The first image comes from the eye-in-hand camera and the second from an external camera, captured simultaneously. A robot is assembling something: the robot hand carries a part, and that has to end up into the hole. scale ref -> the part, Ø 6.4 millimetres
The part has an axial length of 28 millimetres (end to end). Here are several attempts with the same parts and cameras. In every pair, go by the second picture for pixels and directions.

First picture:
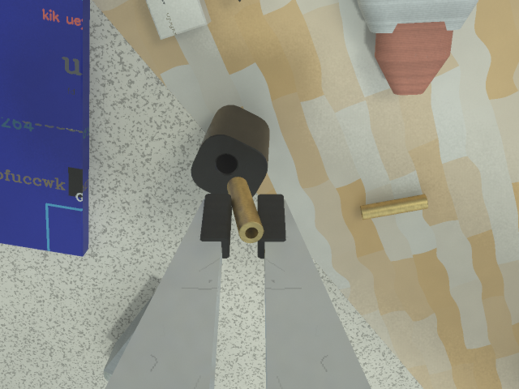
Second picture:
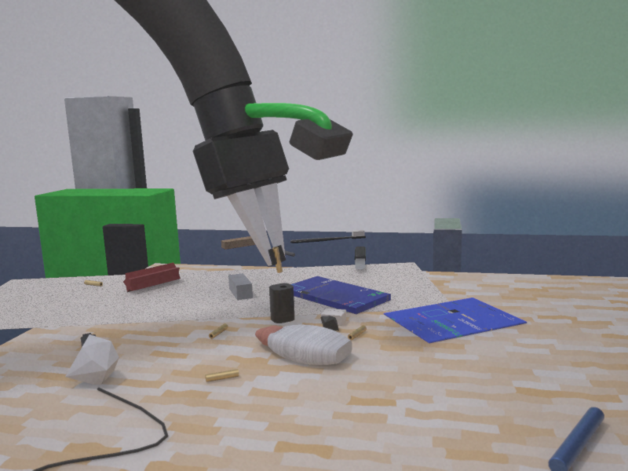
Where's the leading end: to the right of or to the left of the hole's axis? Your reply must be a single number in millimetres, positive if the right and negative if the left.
-3
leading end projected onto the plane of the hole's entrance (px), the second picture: (280, 287)
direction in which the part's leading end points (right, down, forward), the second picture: [0.16, 0.91, 0.37]
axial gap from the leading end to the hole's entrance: 18 mm

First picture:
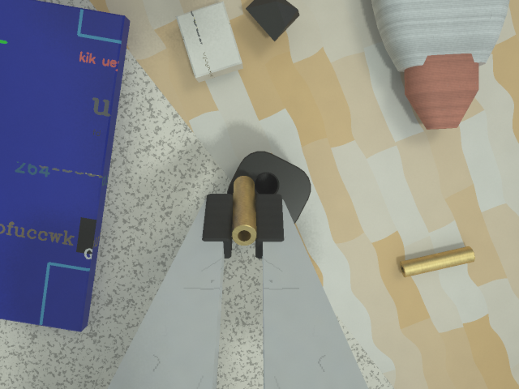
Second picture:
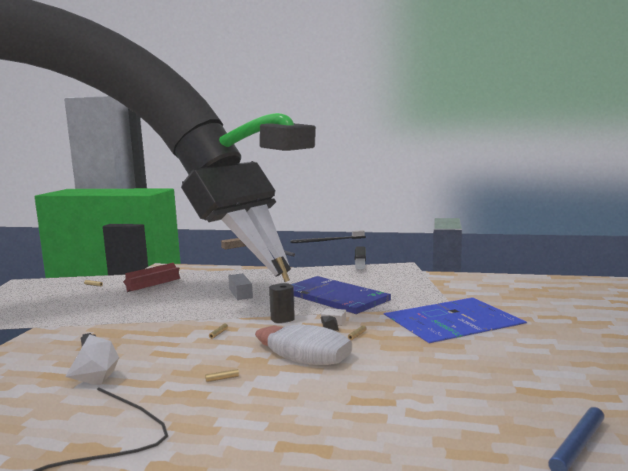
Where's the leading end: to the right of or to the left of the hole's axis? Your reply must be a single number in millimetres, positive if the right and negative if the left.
5
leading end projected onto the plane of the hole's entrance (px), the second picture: (287, 284)
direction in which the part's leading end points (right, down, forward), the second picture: [0.37, 0.93, -0.01]
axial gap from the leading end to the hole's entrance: 4 mm

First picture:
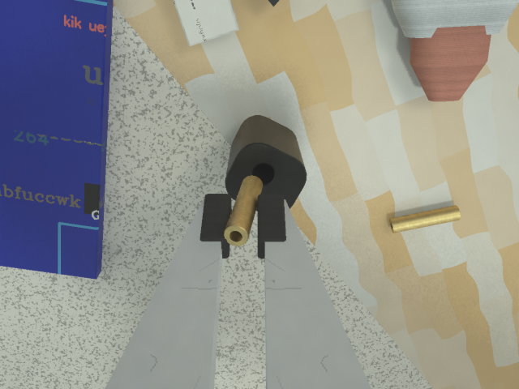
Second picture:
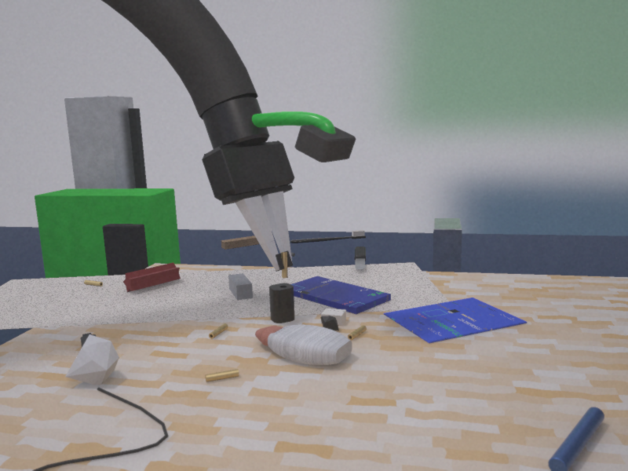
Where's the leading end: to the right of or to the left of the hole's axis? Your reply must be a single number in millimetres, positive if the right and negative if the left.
2
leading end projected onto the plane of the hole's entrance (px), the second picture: (285, 285)
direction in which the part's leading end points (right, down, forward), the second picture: [0.04, 1.00, 0.03]
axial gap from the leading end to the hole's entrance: 9 mm

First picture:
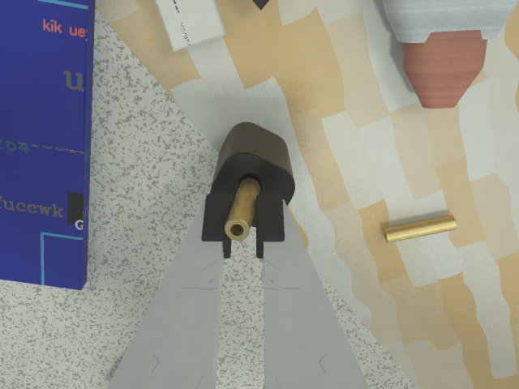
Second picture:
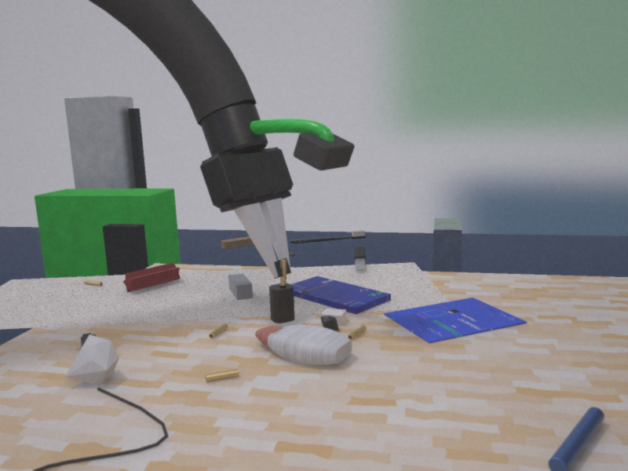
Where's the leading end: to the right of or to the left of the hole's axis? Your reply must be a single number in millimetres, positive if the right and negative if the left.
0
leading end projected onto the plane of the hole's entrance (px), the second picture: (283, 286)
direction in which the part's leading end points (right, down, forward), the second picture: [-0.02, 0.99, 0.12]
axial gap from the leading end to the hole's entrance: 2 mm

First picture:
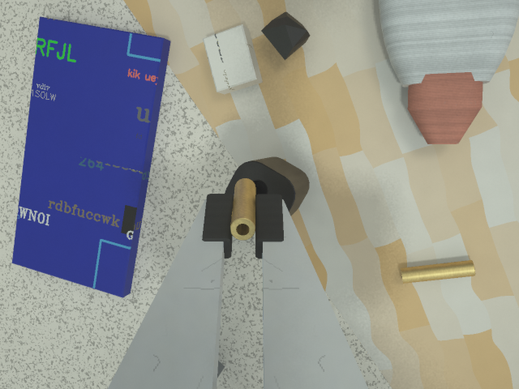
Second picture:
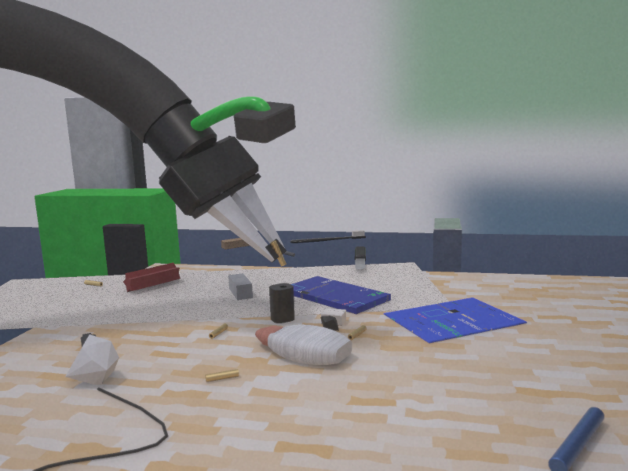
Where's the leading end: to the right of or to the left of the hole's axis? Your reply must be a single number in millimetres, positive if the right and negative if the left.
1
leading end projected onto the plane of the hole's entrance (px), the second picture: (284, 287)
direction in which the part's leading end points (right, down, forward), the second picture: [0.39, 0.89, 0.25]
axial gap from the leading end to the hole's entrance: 25 mm
